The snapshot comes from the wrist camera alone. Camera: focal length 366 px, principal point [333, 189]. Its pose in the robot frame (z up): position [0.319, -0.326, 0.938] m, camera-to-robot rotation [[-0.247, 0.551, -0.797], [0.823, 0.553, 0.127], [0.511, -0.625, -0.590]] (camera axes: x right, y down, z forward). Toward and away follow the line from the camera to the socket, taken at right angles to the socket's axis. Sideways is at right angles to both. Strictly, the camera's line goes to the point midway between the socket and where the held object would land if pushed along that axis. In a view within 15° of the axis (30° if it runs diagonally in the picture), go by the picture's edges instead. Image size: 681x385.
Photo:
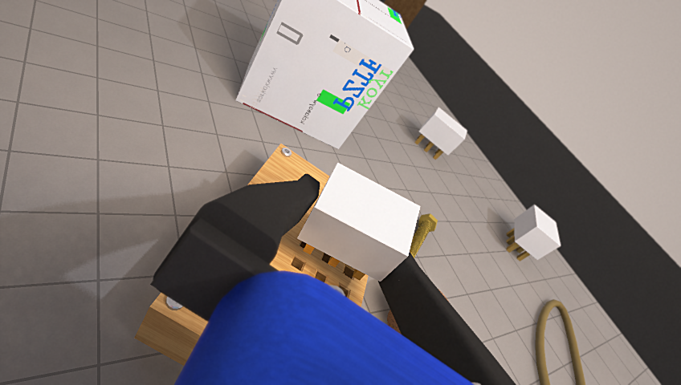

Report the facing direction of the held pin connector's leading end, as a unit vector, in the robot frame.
[-0.19, 0.14, -0.97]
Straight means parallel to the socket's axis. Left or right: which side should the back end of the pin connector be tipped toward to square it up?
Right
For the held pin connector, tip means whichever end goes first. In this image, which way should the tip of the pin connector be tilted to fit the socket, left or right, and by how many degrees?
Left, 4.4 degrees
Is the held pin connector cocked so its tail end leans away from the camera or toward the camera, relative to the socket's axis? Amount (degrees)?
Toward, 13.0 degrees
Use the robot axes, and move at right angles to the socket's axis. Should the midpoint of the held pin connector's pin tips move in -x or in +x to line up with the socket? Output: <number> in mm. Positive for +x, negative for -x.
4
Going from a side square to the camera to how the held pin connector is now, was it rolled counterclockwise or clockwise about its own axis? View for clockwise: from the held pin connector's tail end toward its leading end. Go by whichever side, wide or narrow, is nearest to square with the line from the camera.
Counterclockwise
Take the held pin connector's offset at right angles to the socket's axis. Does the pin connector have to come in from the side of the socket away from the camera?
Yes
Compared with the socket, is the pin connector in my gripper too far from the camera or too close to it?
It's too far from the camera.
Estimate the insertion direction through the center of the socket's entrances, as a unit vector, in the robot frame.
[0.00, 0.00, -1.00]
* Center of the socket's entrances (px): [324, 267]
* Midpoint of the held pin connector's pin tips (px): [337, 251]
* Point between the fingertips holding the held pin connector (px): [347, 224]
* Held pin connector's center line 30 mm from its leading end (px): [363, 215]
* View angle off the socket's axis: 44.0 degrees
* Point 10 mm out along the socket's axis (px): [336, 255]
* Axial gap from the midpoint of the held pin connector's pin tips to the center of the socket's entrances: 9 mm
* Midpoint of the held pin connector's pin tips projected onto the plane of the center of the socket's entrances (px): [326, 261]
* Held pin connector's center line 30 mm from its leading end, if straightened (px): [376, 211]
